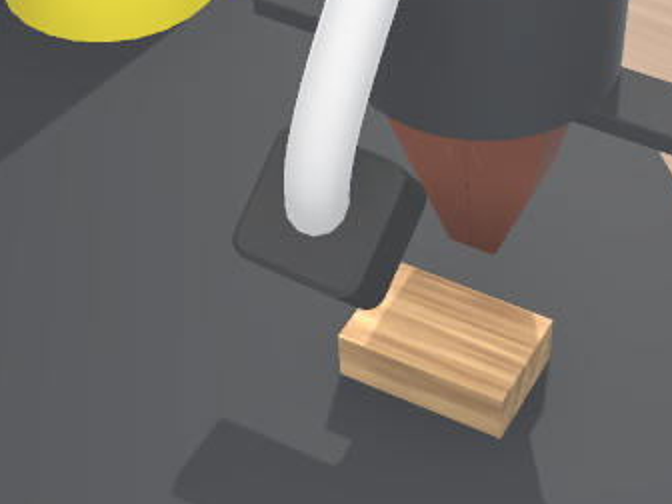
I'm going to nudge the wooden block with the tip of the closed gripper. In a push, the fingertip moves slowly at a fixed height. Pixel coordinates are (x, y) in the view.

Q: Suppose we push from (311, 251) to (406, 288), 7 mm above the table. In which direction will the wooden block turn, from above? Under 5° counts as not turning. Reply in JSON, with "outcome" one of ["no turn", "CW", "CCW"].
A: {"outcome": "CW"}
